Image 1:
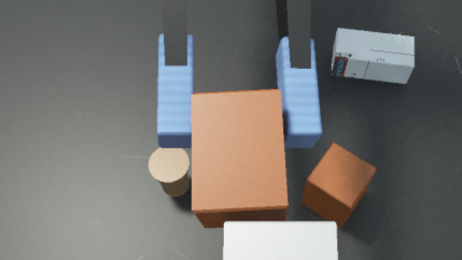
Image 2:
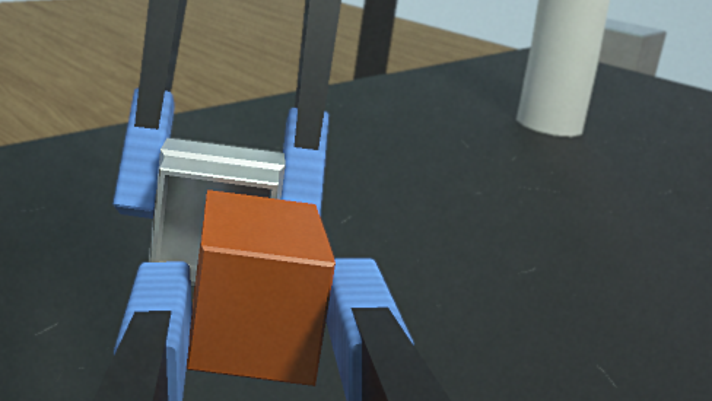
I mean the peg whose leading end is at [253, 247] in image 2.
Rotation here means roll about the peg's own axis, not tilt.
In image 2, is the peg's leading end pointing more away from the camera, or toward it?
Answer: away
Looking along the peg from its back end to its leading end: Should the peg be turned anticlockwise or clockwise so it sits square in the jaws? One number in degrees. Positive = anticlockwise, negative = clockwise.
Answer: 9
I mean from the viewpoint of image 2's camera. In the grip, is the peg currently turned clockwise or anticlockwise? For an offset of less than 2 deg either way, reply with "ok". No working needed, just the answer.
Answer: clockwise
